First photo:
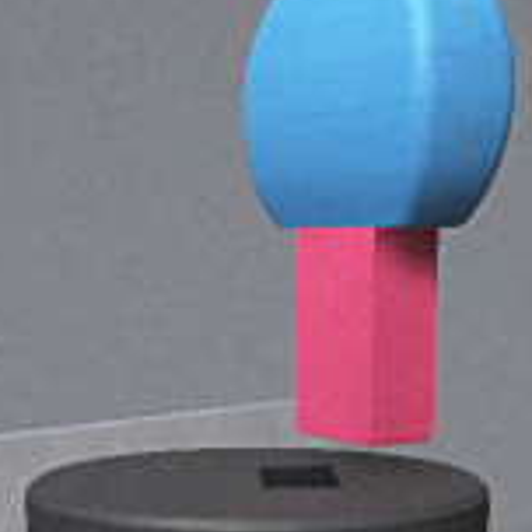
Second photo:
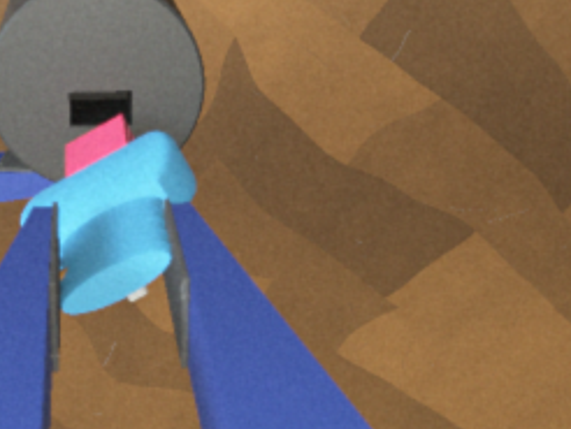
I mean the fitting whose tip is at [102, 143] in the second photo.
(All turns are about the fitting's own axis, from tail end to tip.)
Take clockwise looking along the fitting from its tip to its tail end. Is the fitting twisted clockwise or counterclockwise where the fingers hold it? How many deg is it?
clockwise, 29°

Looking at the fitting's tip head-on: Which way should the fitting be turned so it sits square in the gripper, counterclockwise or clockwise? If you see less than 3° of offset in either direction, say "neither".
counterclockwise
